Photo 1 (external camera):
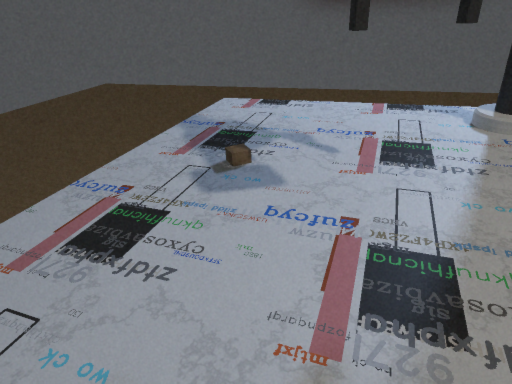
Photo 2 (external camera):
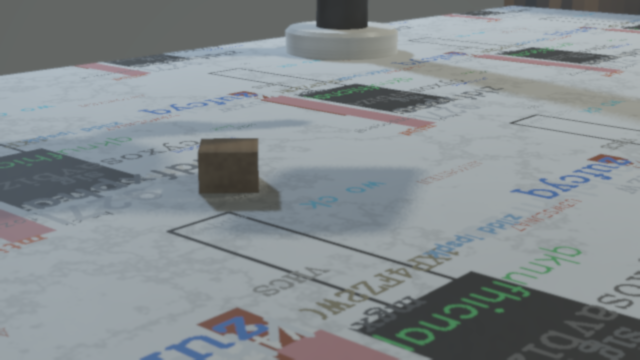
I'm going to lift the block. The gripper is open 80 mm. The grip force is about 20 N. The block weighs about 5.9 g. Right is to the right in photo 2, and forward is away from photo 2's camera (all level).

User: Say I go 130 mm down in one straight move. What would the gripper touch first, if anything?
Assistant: Nothing
